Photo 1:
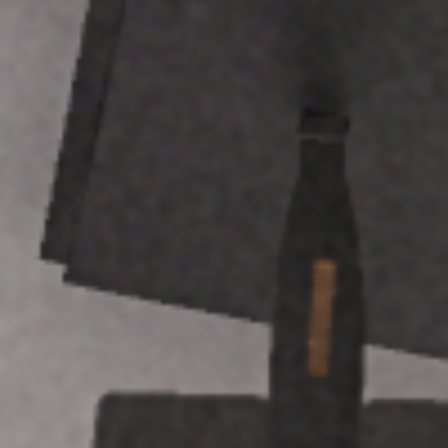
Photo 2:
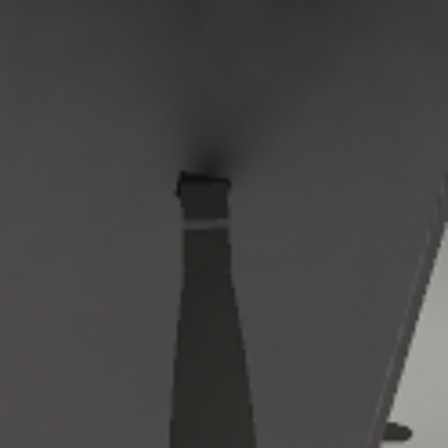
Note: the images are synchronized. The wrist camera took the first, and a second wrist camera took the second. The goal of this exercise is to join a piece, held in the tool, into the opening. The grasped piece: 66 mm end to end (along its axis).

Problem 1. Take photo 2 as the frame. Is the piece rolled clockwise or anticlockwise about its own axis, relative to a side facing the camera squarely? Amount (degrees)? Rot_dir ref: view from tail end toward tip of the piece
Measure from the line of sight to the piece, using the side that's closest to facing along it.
0°
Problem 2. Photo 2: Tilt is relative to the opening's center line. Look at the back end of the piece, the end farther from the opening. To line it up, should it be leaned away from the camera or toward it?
Toward it
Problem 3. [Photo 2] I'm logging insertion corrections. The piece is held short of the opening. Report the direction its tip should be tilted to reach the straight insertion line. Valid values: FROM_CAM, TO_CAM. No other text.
FROM_CAM
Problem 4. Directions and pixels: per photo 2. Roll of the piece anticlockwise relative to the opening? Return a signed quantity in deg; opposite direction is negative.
12
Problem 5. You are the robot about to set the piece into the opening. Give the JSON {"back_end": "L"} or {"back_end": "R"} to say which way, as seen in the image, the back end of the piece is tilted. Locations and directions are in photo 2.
{"back_end": "R"}
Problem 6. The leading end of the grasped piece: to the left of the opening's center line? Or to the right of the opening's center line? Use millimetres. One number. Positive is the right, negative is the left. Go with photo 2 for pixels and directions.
0.1
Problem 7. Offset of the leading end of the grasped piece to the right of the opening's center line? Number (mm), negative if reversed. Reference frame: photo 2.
0.1
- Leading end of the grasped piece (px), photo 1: (323, 126)
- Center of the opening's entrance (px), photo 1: (324, 126)
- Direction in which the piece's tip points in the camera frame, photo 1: [0.06, -0.53, 0.85]
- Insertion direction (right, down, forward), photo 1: [0.01, -0.65, 0.76]
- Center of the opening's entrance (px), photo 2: (203, 188)
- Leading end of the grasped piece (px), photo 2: (204, 192)
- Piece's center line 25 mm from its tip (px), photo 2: (211, 405)
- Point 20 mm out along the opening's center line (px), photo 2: (194, 326)
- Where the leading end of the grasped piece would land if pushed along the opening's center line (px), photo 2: (204, 189)
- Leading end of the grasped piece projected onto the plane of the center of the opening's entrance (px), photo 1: (322, 124)
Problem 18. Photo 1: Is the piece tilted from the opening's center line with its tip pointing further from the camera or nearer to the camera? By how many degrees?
Further, 8°
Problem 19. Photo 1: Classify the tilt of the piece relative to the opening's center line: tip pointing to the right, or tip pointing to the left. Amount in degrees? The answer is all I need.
Right, 2°
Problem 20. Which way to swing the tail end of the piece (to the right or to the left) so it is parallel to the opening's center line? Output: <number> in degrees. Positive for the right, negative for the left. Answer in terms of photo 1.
2
